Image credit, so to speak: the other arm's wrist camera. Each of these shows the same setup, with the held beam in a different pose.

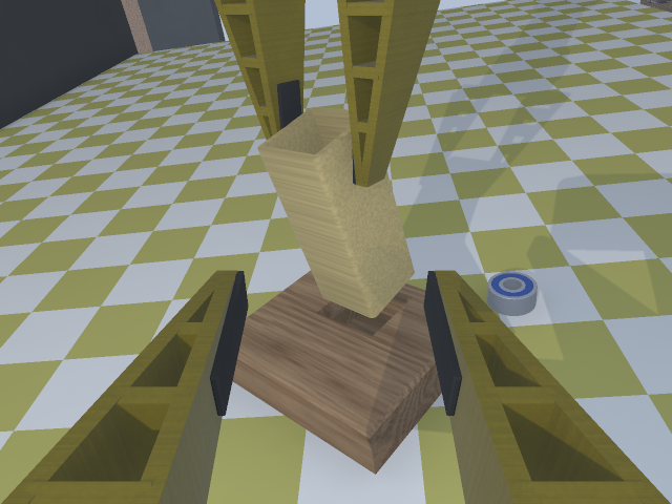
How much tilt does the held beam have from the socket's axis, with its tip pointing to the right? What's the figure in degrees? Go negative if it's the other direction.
9
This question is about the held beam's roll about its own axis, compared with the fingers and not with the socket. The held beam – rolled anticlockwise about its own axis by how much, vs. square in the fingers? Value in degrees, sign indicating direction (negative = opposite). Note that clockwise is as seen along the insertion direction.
-3
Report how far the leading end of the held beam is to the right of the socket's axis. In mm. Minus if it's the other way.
2
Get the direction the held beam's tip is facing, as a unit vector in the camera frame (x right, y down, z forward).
[0.29, 0.75, 0.60]

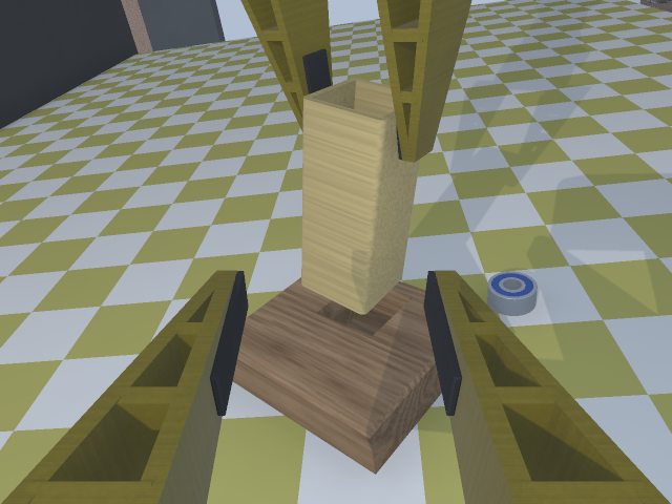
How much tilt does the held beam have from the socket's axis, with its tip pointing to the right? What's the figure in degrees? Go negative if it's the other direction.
-11
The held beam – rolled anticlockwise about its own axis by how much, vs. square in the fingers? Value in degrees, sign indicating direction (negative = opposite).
6
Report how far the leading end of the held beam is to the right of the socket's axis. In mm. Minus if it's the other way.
-4
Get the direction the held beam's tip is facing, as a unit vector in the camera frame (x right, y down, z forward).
[-0.05, 0.82, 0.57]

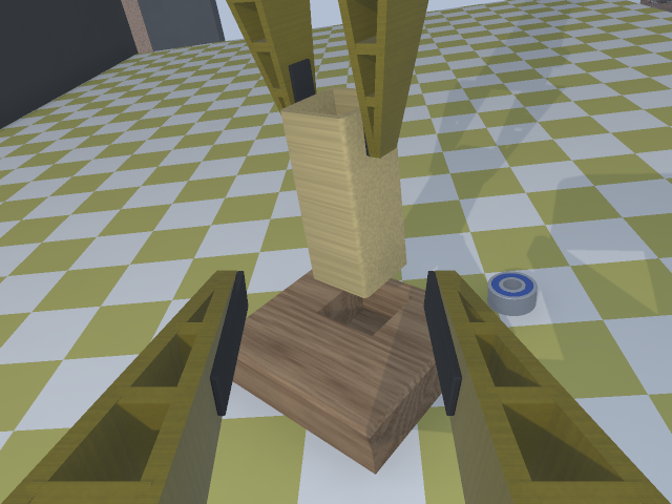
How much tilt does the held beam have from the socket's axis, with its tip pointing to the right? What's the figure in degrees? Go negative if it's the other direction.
0
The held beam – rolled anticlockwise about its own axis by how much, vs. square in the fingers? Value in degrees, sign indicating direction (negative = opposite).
0
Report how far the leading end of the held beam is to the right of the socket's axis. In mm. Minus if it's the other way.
0
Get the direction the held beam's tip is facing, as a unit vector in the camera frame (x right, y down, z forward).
[0.14, 0.84, 0.52]

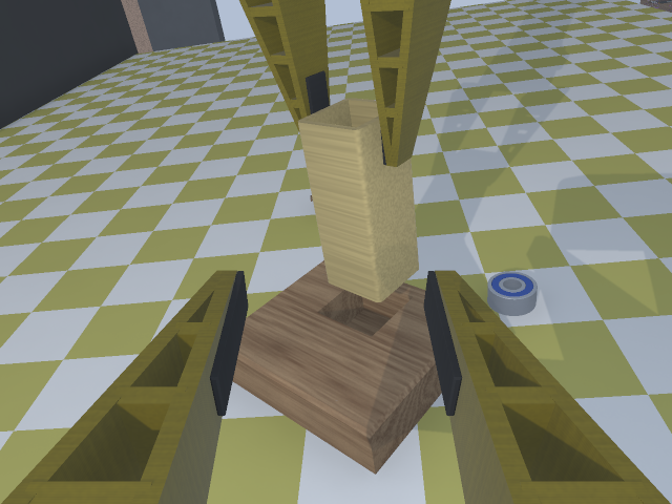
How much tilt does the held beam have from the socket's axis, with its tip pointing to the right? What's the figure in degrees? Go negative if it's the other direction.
0
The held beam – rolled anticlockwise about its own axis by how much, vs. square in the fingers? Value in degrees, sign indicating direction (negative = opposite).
-3
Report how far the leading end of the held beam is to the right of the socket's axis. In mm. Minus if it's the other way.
5
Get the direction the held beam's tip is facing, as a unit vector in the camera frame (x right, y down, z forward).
[0.15, 0.84, 0.52]

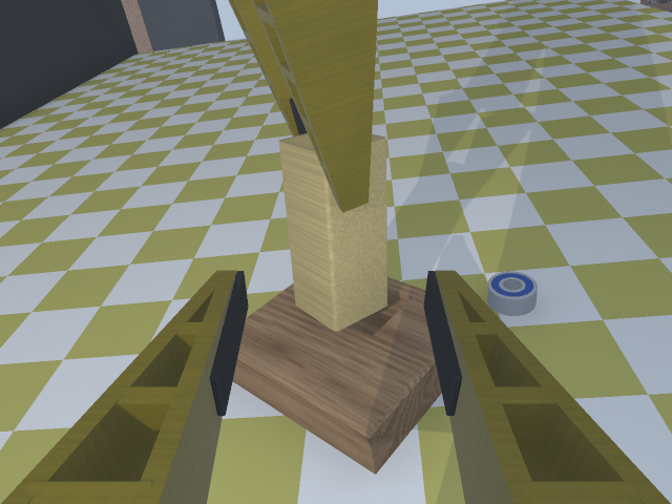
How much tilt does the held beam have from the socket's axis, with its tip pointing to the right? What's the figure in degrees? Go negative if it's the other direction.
-5
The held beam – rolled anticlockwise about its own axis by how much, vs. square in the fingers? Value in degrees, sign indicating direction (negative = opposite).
20
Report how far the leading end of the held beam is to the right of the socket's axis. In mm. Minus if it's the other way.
-10
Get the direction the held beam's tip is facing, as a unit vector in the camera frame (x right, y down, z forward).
[0.05, 0.90, 0.44]

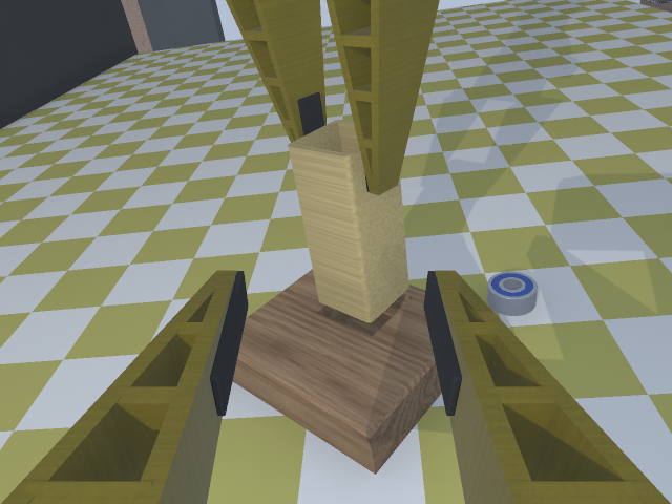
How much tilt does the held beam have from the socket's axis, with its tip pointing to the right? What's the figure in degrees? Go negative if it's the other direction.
0
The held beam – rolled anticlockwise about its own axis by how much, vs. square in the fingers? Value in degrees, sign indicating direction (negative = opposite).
8
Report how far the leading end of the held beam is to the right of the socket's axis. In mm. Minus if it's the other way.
0
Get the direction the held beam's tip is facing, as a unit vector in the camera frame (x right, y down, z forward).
[0.14, 0.84, 0.53]

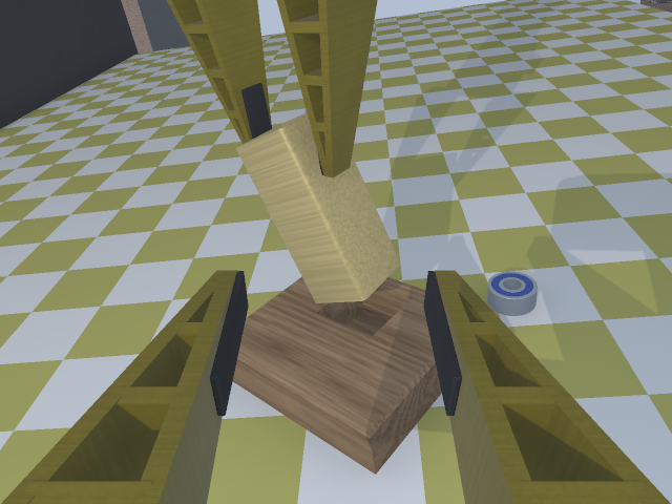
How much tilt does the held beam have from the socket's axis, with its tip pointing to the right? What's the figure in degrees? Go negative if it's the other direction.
16
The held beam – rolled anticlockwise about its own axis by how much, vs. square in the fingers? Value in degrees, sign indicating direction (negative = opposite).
5
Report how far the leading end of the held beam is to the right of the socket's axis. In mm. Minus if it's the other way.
-2
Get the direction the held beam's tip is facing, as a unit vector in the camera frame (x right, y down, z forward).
[0.42, 0.86, 0.29]

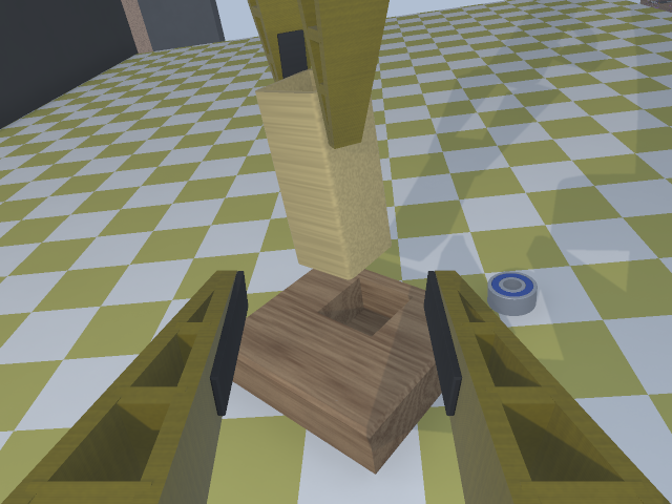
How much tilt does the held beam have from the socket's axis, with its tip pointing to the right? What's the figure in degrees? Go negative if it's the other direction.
2
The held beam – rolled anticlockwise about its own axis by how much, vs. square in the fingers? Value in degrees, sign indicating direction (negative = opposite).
26
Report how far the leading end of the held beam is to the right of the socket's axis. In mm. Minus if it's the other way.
-5
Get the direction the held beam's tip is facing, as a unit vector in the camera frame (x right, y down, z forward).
[0.17, 0.84, 0.51]
